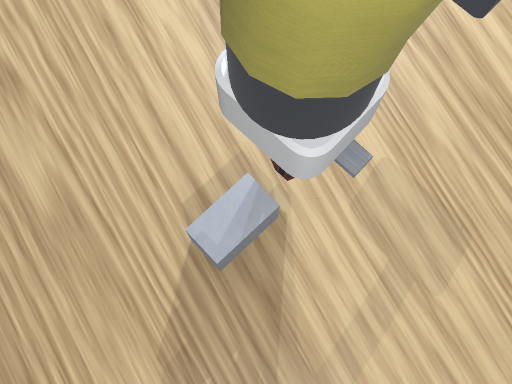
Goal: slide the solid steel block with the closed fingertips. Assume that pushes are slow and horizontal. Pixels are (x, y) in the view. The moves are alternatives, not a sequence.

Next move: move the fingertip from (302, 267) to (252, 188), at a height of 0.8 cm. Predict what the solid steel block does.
It slides, and turns counterclockwise by about 50° (seen from above).

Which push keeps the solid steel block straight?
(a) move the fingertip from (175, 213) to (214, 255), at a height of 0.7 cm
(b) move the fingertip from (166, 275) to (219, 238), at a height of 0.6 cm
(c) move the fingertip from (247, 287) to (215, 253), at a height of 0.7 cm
(b)

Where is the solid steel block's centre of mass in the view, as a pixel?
(233, 223)
